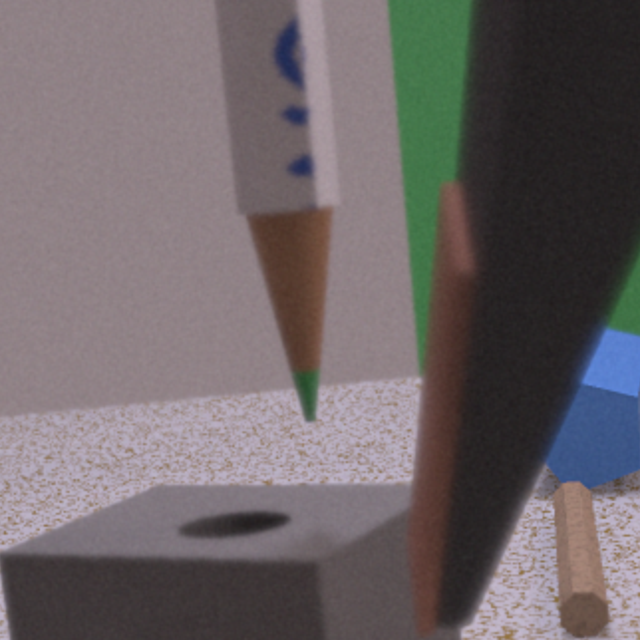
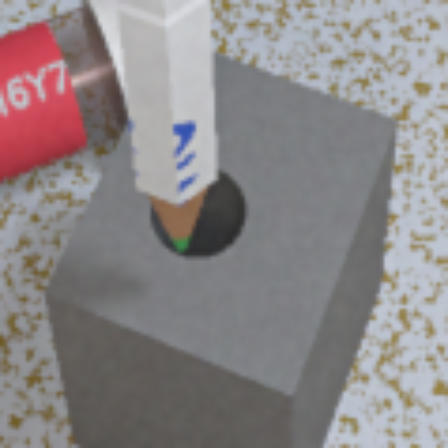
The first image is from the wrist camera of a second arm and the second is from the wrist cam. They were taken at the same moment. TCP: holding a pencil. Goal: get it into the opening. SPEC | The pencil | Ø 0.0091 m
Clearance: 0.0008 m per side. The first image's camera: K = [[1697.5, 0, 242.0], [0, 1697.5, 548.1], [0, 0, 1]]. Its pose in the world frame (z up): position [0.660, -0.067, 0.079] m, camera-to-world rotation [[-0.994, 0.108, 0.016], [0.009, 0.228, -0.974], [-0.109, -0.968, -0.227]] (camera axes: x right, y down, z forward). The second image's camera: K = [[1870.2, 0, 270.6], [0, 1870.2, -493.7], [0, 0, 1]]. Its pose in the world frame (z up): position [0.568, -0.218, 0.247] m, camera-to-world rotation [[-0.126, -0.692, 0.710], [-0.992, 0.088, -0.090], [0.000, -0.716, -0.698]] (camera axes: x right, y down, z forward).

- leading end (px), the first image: [310, 421]
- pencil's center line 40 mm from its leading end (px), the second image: [166, 51]
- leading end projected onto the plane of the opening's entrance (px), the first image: [320, 520]
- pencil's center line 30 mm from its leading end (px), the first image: [276, 79]
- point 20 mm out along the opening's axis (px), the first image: [210, 309]
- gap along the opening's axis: 9 mm
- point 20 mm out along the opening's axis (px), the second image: [193, 124]
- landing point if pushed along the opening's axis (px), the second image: [184, 284]
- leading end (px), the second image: [181, 246]
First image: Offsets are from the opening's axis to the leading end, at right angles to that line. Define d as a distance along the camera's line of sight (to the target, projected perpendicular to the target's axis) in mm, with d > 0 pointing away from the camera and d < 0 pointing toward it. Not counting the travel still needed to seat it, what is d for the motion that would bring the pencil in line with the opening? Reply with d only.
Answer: 2
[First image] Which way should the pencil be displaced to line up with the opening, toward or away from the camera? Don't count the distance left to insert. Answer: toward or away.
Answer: away
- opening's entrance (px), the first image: [234, 524]
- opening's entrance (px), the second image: [198, 211]
